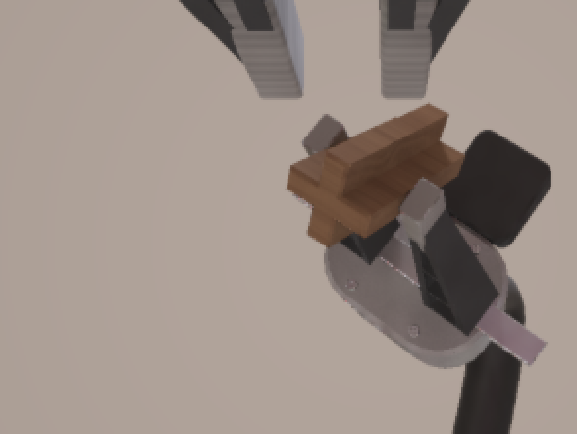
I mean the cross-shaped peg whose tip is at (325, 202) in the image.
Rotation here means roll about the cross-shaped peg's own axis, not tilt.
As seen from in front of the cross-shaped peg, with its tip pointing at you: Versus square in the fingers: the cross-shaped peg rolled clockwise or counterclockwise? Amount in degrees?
counterclockwise, 4 degrees
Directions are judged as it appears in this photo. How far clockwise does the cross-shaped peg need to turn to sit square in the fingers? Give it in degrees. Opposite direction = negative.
4
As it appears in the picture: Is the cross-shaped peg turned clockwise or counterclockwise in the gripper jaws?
counterclockwise
